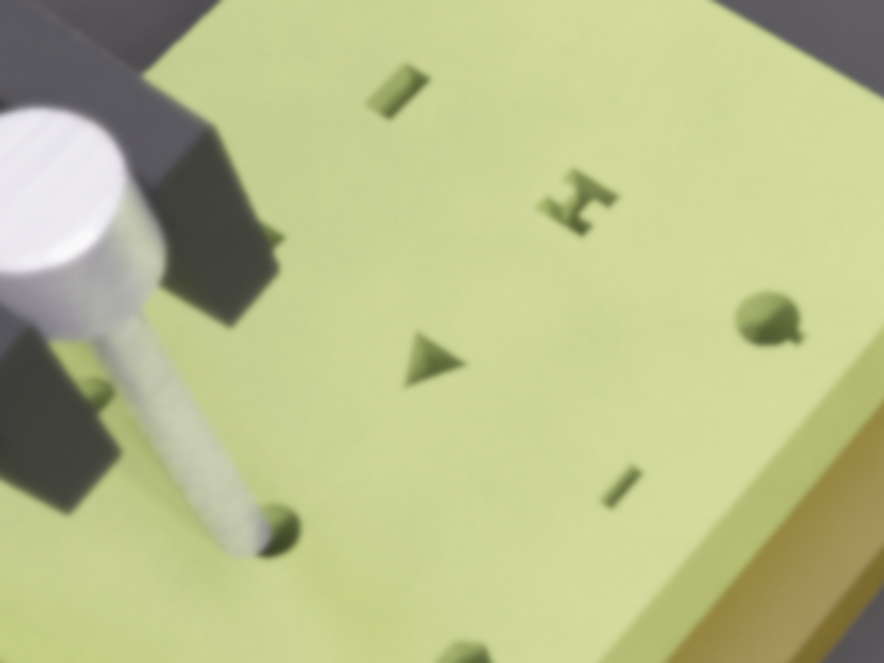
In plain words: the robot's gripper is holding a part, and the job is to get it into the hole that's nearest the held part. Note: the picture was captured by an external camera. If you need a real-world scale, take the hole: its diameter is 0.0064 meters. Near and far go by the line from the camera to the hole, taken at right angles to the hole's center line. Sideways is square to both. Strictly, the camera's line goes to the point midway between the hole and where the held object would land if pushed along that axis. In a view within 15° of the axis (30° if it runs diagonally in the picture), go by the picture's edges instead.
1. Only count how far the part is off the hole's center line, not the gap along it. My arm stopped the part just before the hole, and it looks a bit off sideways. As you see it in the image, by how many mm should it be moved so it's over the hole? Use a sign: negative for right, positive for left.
-2.5 mm

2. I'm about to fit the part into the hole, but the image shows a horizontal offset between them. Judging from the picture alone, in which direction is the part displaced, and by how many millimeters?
Left, 2.5 mm.

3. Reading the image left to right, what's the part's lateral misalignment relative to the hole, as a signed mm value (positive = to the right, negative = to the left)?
-2.5 mm
